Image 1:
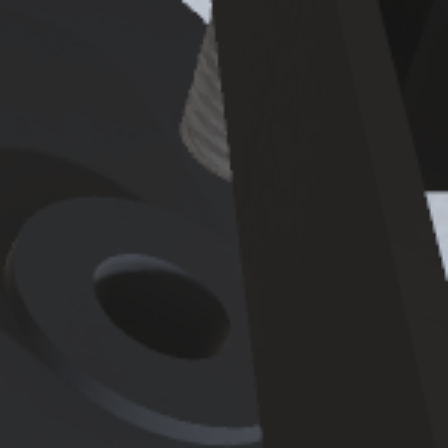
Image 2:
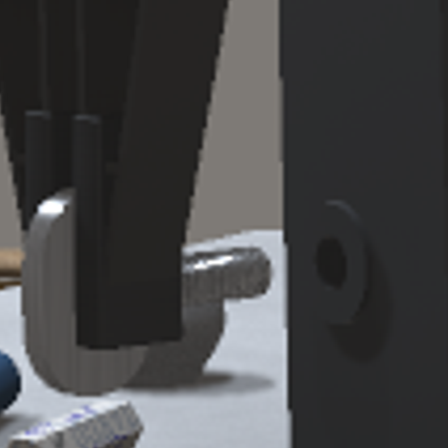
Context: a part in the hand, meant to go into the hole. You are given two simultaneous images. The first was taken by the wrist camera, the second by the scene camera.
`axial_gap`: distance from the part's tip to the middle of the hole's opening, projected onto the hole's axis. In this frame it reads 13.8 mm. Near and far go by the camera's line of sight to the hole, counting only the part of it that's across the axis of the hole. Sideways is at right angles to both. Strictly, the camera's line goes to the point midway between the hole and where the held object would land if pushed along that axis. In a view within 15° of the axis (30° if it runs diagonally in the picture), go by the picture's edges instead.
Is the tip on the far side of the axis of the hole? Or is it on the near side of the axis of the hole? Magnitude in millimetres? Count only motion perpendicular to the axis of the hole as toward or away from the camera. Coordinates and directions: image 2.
0.2 mm to the far side

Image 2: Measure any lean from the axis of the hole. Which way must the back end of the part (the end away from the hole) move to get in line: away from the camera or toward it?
Away from the camera

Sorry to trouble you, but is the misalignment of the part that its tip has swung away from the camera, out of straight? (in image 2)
Yes
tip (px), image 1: (247, 144)
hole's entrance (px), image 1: (161, 305)
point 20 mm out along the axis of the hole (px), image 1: (282, 66)
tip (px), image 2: (256, 271)
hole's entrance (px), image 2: (331, 263)
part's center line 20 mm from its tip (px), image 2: (158, 283)
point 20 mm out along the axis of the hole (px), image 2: (223, 275)
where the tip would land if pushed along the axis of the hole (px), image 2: (330, 263)
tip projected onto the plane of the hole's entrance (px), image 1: (165, 305)

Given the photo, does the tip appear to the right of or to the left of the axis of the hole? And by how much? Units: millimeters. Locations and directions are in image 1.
0.2 mm right
